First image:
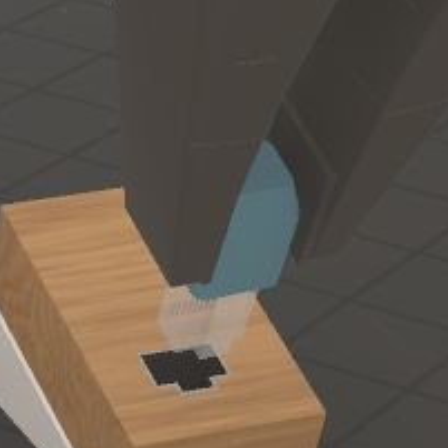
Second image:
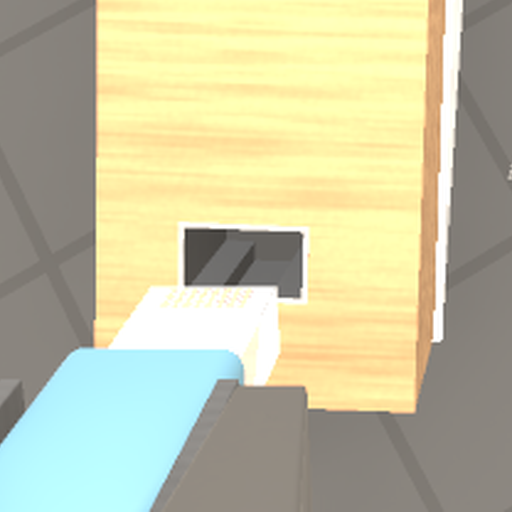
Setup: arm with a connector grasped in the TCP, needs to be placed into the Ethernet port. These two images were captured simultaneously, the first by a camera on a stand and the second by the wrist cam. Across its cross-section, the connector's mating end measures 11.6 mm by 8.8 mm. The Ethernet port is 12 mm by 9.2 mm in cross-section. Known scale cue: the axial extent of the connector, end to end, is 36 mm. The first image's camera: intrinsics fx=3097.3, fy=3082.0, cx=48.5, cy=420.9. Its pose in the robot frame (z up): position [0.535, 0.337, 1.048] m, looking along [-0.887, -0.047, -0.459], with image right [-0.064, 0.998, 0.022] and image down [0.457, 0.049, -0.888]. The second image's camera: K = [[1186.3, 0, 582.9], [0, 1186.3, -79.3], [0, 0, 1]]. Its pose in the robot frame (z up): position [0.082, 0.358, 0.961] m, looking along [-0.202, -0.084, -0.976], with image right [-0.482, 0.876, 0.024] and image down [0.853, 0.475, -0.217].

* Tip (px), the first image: [198, 330]
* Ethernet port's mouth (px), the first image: [184, 364]
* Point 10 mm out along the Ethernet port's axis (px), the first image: [195, 317]
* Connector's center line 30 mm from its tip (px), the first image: [242, 196]
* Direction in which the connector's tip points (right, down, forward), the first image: [-0.17, 0.63, 0.75]
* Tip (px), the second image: [216, 318]
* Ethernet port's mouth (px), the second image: [243, 263]
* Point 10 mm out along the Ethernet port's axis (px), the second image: [213, 304]
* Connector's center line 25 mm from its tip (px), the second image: [112, 499]
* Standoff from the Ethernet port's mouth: 0.89 cm
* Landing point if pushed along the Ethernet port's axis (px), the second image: [242, 280]
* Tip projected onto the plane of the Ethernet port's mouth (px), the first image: [188, 372]

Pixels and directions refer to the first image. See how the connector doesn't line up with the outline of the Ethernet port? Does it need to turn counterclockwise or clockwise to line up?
clockwise

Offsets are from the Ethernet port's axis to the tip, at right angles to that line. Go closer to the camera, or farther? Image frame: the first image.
Farther.

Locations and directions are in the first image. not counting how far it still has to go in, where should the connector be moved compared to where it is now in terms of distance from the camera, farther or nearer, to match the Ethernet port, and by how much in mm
farther, 1.5 mm

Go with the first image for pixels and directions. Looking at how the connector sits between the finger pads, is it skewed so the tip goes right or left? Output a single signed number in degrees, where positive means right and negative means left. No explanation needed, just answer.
0.0

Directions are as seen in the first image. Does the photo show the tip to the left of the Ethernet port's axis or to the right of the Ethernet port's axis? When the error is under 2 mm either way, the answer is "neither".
neither

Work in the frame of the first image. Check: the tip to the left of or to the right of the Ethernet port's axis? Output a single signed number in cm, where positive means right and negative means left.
0.10

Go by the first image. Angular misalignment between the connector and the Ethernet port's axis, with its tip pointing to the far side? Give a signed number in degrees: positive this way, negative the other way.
5.3

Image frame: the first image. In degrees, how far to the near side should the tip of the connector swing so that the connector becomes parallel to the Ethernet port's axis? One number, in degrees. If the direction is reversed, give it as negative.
5.3

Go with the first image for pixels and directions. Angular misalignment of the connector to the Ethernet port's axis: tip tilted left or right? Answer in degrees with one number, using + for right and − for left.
-3.0

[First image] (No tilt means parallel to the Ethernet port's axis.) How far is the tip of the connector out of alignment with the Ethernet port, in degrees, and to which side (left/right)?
3.0 degrees, left

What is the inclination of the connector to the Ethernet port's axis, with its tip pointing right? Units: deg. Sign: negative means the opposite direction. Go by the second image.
0.6
